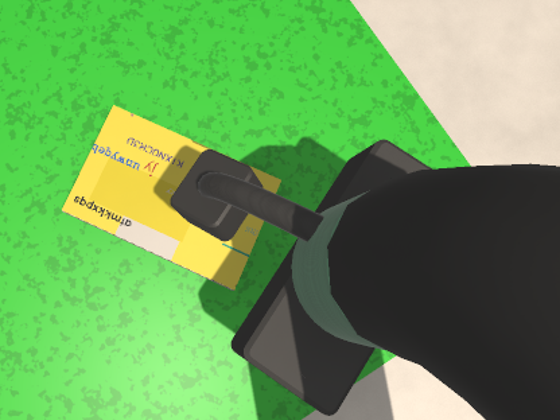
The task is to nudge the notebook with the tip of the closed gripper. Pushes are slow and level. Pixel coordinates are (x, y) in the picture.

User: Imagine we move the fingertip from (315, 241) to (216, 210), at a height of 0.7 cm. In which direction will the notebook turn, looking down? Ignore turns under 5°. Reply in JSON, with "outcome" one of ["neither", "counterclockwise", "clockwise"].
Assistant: {"outcome": "neither"}
